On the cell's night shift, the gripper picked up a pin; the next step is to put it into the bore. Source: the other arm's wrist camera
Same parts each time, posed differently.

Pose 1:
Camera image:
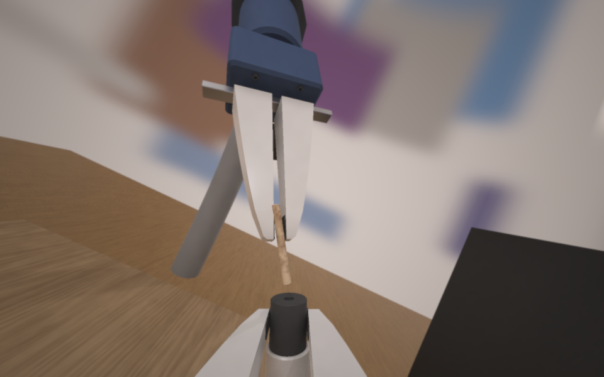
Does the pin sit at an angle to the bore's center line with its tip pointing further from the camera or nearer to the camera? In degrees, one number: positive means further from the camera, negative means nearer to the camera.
3

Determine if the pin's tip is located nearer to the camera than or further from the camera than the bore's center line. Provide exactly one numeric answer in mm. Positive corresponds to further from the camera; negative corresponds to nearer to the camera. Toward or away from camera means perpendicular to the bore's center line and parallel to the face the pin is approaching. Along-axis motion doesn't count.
4.1

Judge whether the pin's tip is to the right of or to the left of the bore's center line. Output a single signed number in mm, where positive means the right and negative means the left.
-1.1
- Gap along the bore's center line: 6.2 mm

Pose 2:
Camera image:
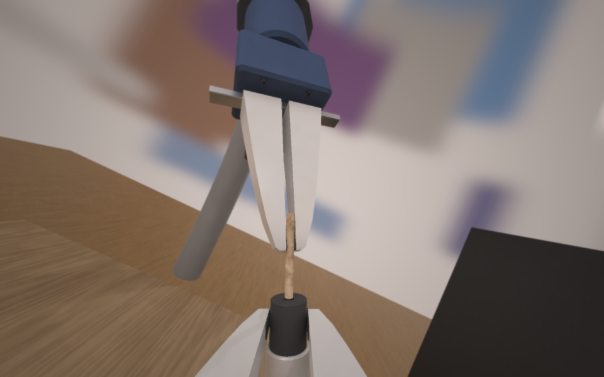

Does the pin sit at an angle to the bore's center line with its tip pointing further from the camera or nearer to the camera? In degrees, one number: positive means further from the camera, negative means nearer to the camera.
0

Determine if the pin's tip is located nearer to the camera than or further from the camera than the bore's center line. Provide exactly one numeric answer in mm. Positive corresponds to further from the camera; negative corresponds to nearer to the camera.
0.0

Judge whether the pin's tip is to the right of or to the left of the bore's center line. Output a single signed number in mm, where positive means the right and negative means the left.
0.0
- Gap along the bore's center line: 0.1 mm

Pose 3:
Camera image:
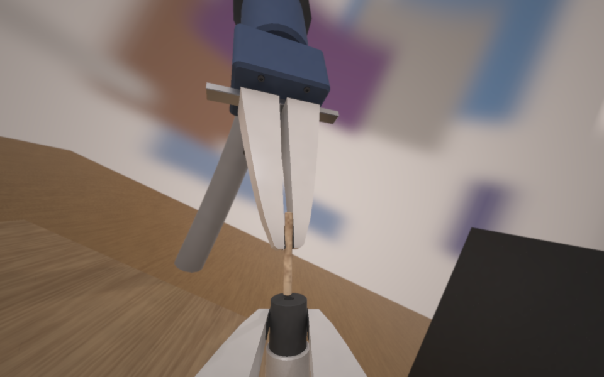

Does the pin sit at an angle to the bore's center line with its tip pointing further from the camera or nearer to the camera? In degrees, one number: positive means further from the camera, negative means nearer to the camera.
2

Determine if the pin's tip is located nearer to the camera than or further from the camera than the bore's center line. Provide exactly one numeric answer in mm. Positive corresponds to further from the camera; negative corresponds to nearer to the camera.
3.7

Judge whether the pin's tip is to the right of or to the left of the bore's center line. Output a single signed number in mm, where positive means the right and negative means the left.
-0.9
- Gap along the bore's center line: 0.9 mm

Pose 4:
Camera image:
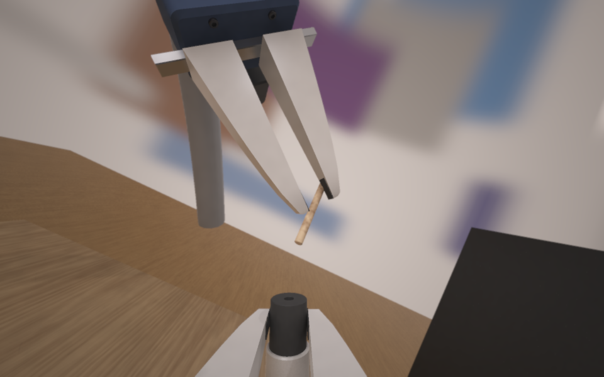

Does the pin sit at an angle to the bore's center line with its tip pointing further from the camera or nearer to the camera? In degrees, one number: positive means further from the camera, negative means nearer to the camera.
-27

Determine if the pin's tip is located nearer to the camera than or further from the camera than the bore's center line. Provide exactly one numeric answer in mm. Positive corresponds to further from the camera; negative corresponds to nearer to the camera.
-3.0

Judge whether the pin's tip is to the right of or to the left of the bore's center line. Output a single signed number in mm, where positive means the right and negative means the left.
4.6
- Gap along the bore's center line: 29.2 mm

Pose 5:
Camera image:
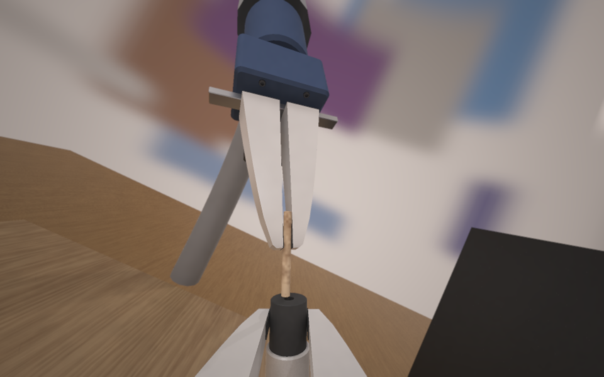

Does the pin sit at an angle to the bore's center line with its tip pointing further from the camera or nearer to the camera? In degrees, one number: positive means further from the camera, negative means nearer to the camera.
-2

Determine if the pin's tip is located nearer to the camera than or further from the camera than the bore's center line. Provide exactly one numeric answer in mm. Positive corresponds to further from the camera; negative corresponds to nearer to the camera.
-1.2

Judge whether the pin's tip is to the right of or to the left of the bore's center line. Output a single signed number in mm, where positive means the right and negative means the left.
-1.8
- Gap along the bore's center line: 1.4 mm

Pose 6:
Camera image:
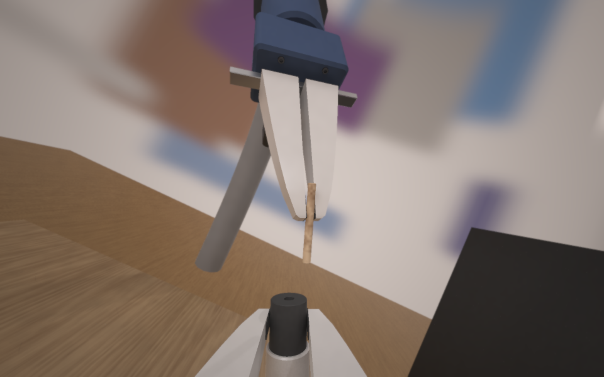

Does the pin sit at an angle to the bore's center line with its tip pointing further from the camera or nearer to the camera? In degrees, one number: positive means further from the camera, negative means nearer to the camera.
9

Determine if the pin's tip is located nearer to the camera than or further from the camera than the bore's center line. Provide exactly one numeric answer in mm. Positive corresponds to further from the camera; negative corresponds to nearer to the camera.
2.3

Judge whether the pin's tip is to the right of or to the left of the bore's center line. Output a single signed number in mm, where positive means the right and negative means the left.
9.5
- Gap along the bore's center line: 18.1 mm

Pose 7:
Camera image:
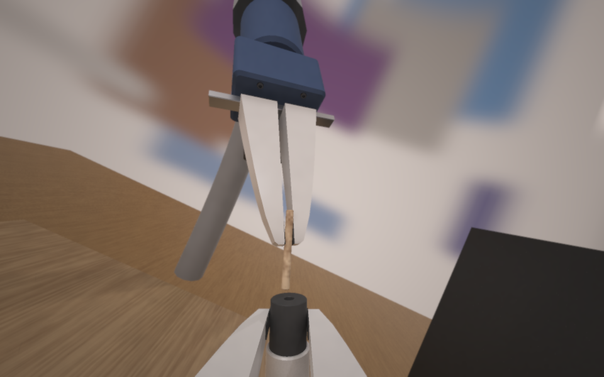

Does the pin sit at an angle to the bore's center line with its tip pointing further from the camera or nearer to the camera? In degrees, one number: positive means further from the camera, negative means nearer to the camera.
0

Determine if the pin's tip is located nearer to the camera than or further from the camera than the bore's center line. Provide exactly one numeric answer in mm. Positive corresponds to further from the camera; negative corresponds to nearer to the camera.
7.2

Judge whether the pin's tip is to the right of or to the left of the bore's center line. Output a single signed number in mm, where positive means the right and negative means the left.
-2.1
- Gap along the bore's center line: 2.8 mm

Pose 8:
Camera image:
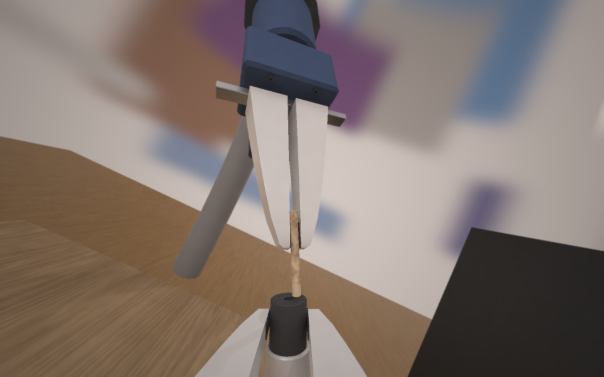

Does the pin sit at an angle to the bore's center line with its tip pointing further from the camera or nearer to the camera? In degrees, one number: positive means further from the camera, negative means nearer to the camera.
1

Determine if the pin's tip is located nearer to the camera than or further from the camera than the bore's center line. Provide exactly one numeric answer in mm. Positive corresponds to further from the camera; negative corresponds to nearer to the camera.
-1.5

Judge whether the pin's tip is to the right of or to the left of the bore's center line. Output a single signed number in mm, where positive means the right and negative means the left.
4.1
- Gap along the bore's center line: 1.7 mm
